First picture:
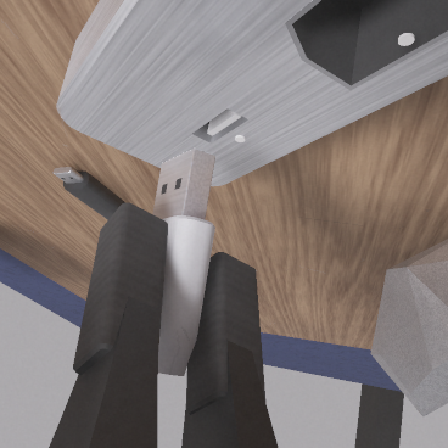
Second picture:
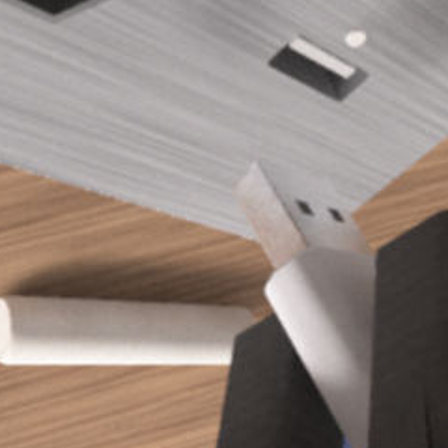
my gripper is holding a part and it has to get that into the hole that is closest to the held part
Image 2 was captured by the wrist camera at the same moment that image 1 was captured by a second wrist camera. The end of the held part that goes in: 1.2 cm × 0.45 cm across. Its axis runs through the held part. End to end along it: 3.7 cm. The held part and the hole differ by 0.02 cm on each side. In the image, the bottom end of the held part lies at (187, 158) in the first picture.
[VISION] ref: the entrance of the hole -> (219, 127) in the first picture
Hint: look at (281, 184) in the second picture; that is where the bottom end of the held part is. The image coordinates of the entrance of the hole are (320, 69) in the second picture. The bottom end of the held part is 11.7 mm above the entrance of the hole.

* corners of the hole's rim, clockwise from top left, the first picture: (191, 133), (227, 108), (248, 119), (211, 143)
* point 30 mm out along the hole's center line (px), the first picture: (189, 271)
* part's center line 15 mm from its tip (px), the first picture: (173, 241)
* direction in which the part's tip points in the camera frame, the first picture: [0.18, -0.98, 0.09]
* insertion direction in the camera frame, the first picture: [0.22, -0.95, 0.24]
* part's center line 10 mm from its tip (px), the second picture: (325, 259)
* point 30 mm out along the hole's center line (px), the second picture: (419, 302)
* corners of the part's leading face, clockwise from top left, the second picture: (257, 158), (329, 179), (302, 207), (229, 189)
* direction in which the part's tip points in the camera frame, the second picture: [-0.45, -0.81, 0.38]
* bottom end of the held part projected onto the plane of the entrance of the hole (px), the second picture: (249, 100)
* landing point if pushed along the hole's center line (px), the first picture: (200, 102)

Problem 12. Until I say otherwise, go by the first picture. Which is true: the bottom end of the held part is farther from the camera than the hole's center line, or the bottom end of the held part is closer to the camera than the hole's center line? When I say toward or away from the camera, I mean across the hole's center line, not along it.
closer

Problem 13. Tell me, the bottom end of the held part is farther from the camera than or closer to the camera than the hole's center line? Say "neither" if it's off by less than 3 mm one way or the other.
closer

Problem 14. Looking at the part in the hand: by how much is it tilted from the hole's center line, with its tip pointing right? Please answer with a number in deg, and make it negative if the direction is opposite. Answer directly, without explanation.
-2

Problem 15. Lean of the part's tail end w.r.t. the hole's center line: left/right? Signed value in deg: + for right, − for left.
2

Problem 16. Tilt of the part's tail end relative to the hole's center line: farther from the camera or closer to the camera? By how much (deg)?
9° farther

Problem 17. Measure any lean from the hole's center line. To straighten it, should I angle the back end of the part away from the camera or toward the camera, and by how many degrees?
Toward the camera, 9 degrees

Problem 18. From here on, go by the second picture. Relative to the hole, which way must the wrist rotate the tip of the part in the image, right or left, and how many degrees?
Right, 9 degrees

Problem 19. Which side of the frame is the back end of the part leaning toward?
Right
